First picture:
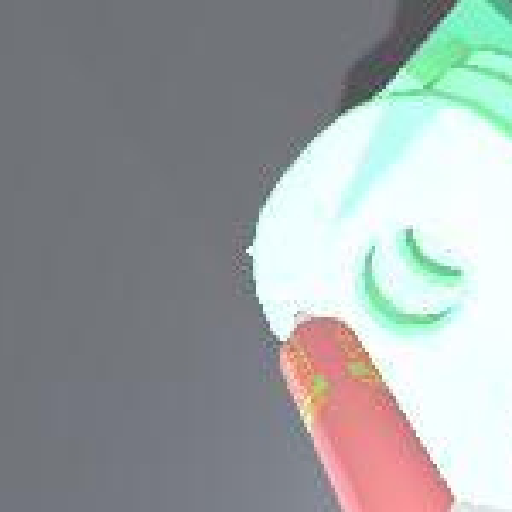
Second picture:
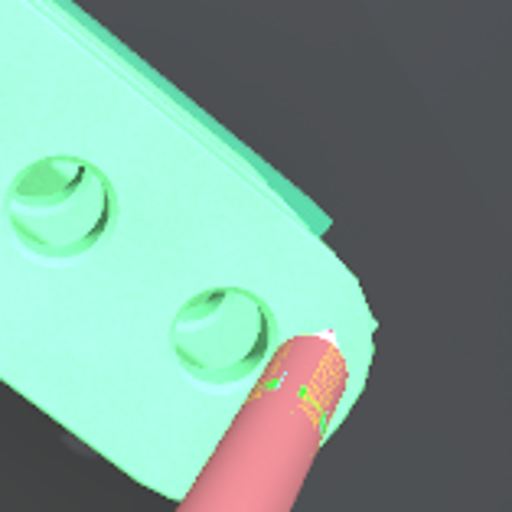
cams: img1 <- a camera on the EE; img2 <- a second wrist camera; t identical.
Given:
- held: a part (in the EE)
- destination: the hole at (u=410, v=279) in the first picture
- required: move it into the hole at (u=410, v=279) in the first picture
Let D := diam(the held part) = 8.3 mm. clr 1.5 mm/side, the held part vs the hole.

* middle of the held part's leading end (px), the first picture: (298, 312)
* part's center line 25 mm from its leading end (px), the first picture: (337, 386)
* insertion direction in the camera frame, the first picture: [0.16, -0.14, 0.98]
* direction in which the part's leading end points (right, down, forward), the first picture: [-0.24, -0.17, 0.96]
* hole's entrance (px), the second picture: (223, 340)
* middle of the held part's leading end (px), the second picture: (330, 332)
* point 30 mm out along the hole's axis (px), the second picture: (281, 436)
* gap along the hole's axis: 6.4 mm
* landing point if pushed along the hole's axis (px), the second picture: (316, 315)
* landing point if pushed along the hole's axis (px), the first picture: (313, 297)
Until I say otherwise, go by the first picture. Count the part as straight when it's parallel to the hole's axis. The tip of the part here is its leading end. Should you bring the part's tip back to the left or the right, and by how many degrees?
The right, 22.9°
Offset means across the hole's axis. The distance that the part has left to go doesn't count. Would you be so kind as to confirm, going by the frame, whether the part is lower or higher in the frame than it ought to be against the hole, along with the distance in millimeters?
Lower, 2.5 mm
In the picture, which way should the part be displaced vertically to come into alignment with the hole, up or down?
Up
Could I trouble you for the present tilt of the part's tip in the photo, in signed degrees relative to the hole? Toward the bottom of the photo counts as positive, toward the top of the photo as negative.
-2.1°
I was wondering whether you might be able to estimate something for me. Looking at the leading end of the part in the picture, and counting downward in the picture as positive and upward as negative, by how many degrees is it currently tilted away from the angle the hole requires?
-2.1°
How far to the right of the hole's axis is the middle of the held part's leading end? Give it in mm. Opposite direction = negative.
-11.1
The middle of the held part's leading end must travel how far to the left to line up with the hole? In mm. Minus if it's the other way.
-11.1
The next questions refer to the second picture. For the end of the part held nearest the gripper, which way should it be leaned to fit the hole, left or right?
right
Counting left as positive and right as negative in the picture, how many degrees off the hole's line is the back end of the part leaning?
22.9°
